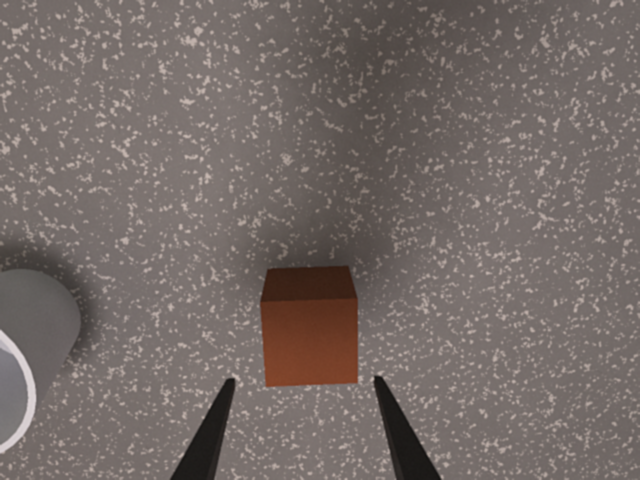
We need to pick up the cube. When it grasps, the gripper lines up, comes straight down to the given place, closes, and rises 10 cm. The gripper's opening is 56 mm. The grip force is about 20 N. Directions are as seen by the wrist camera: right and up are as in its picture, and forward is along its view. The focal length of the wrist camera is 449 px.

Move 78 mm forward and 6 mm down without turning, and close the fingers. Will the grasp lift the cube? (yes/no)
yes

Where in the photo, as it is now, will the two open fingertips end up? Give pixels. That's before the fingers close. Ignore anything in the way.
(261, 350) and (358, 349)

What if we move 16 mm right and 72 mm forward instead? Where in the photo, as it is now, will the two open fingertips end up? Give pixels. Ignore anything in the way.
(288, 341) and (387, 340)

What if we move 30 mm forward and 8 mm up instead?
(247, 345) and (366, 343)
